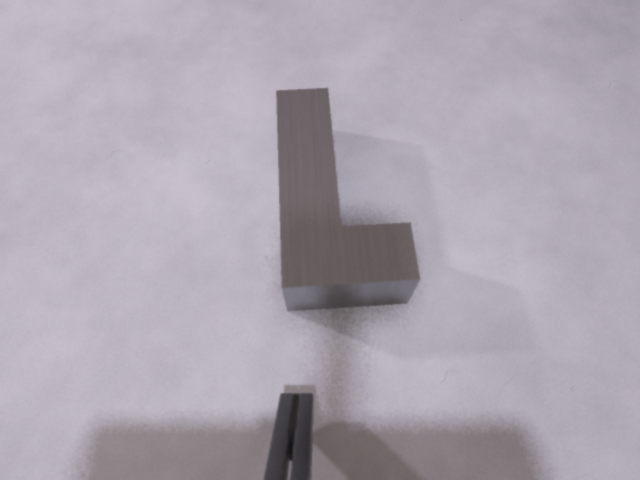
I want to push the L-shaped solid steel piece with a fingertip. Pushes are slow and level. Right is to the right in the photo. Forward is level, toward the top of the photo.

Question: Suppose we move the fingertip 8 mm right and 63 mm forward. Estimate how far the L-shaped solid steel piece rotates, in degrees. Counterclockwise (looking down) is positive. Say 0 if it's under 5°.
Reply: 0
